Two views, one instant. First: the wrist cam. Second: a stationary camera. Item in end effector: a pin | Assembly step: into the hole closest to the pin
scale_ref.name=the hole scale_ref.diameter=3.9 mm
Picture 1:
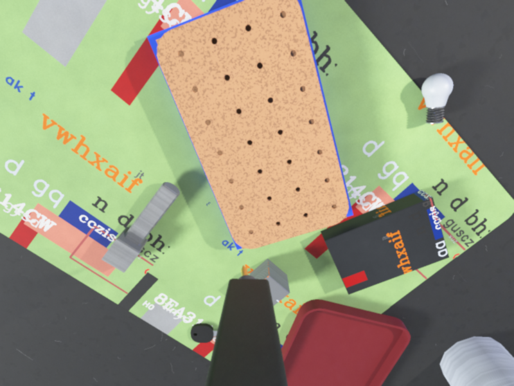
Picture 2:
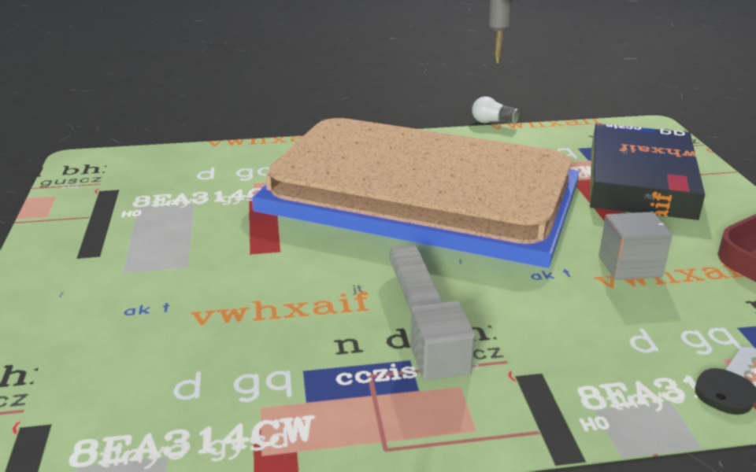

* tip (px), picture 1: x=243, y=265
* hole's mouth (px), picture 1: x=241, y=207
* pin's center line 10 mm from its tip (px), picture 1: x=244, y=275
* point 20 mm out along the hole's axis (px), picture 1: x=240, y=219
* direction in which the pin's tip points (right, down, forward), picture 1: [-0.13, -0.26, 0.96]
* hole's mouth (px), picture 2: x=482, y=199
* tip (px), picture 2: x=497, y=63
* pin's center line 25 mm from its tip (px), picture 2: x=500, y=11
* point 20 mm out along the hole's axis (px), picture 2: x=485, y=166
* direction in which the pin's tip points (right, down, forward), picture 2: [0.00, 0.93, 0.38]
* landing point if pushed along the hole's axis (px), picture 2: x=486, y=196
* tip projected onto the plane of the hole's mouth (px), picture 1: x=246, y=207
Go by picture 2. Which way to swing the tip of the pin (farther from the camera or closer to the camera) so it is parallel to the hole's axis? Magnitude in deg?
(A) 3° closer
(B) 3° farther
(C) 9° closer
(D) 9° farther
D
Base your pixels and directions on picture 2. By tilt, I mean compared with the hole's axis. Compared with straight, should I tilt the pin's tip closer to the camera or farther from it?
Farther from the camera.
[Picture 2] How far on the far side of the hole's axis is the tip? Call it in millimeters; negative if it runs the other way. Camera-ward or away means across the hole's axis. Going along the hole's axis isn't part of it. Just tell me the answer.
3
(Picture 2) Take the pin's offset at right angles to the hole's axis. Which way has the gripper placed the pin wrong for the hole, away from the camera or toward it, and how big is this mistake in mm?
Away from the camera, 3 mm.
